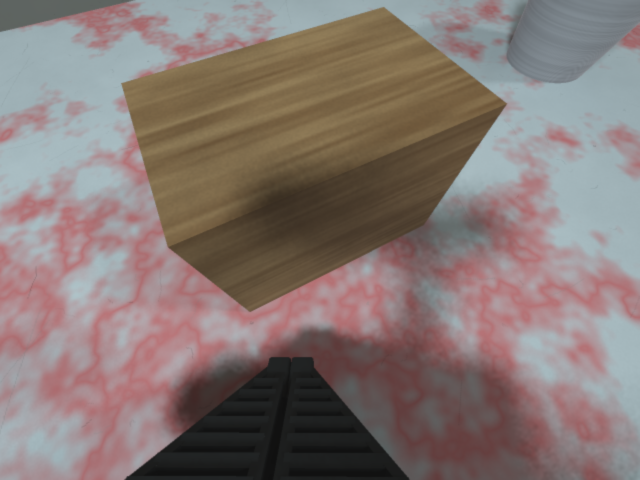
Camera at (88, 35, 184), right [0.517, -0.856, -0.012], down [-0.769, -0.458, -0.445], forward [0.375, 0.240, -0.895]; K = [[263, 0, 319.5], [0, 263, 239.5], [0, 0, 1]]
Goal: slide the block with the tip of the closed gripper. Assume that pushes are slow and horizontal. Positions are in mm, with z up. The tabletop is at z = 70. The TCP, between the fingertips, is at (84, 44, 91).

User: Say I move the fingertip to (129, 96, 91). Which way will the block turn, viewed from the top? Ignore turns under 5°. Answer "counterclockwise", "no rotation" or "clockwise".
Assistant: clockwise

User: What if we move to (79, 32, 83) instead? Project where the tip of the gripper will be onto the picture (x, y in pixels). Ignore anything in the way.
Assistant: (316, 401)
